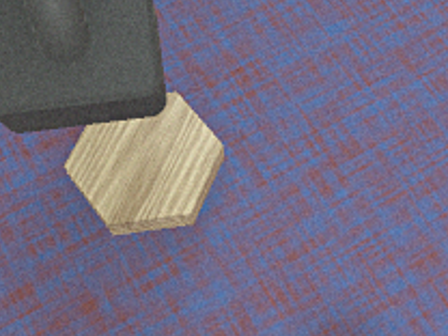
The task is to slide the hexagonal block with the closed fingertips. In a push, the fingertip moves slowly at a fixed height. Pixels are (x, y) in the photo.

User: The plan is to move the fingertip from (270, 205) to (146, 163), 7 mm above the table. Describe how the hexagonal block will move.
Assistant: It slides along with almost no turn.
